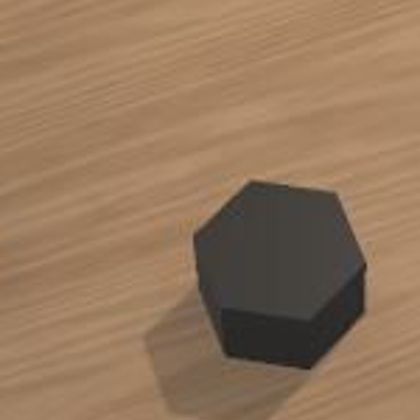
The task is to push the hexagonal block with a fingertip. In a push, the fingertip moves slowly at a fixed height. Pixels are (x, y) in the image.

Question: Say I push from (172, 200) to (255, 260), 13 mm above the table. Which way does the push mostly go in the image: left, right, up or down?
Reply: right

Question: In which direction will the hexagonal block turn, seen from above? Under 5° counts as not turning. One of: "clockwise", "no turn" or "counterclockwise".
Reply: no turn
